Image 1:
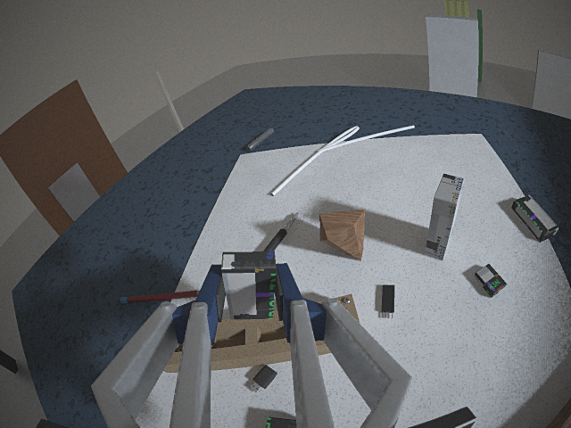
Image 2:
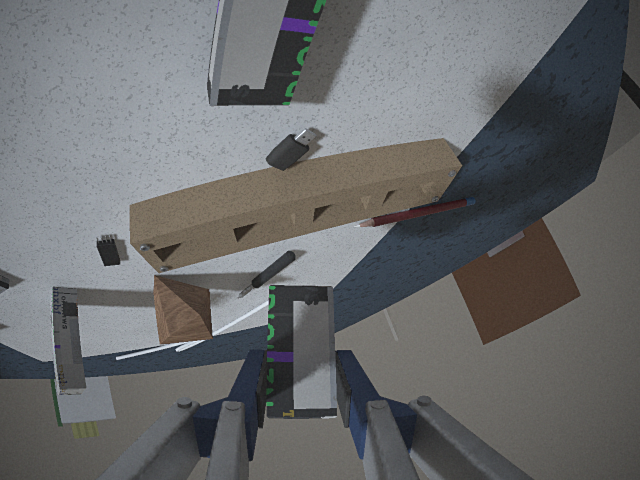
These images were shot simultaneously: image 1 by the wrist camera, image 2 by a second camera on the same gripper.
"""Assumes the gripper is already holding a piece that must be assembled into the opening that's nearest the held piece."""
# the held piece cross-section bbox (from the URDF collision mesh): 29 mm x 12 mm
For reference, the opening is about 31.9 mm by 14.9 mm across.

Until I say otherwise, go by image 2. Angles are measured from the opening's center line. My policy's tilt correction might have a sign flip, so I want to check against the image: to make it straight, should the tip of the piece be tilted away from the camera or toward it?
The tip should be tilted toward the camera.

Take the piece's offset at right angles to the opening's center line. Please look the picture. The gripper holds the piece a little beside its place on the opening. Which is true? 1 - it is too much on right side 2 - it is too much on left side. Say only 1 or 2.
1

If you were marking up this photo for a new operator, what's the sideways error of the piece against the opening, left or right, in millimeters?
Right, 8 mm

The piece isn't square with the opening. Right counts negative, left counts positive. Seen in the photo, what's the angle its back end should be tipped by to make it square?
-18°

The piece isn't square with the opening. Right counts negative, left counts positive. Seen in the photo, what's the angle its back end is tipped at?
18°
